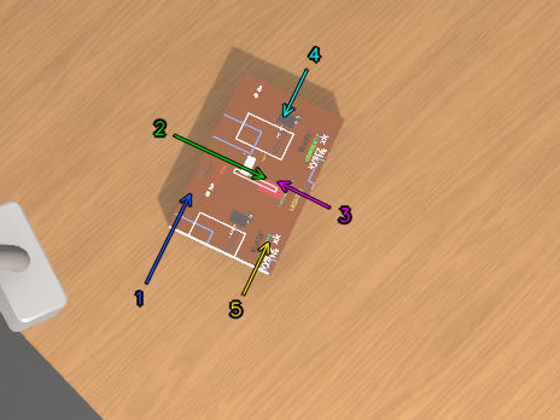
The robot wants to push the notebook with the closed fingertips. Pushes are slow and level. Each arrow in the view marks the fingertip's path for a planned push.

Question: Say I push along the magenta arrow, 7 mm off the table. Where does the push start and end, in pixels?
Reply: From (329, 207) to (279, 182)

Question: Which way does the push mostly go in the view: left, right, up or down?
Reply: left

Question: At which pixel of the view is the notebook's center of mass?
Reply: (257, 173)

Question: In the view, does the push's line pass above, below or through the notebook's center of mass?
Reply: Through it

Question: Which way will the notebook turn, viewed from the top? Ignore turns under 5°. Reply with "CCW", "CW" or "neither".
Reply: neither
